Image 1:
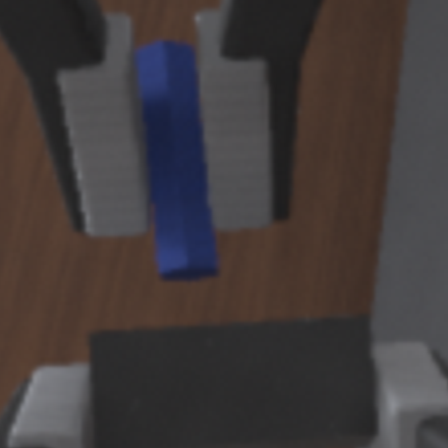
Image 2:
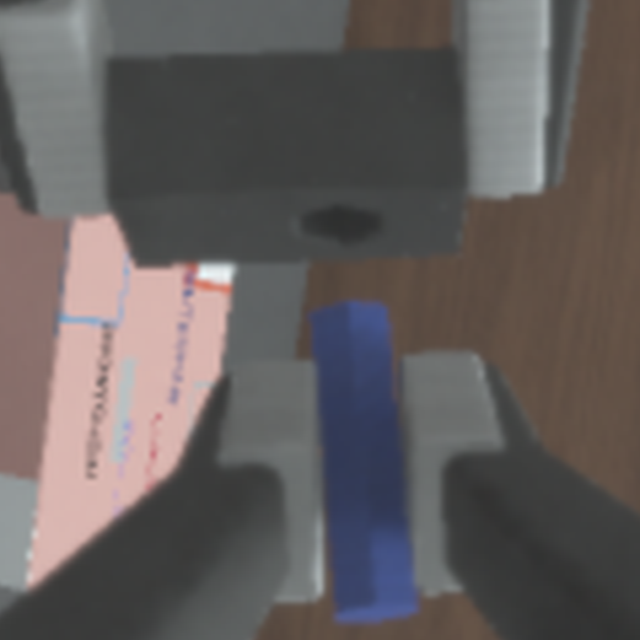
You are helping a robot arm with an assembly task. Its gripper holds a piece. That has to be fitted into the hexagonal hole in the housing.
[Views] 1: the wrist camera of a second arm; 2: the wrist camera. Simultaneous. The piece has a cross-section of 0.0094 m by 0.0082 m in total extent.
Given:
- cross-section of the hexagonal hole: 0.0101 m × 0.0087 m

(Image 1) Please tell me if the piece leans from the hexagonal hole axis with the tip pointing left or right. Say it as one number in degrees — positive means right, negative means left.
2
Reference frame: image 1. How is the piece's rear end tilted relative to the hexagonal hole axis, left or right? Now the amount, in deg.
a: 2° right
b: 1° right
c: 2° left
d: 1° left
c
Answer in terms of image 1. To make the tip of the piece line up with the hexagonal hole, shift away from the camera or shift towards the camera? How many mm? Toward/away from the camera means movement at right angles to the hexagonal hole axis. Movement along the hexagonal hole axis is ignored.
towards, 2.1 mm
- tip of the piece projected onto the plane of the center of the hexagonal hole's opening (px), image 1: [193, 341]
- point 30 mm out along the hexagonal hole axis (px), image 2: [352, 497]
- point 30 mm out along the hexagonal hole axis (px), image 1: [183, 128]
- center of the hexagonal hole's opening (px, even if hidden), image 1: [196, 338]
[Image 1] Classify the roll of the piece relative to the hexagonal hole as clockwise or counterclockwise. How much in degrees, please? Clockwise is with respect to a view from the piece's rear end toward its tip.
Unclear from this view: probably between 8° clockwise and 21° counterclockwise. I'd look again from closer, or from another side.
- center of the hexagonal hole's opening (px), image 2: [339, 226]
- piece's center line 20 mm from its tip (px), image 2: [365, 497]
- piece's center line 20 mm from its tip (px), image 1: [174, 136]
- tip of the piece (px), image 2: [348, 316]
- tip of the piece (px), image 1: [189, 274]
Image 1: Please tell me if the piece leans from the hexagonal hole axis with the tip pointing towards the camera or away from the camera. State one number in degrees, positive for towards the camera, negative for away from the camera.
0
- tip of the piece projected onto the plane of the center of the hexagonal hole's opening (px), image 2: [344, 234]
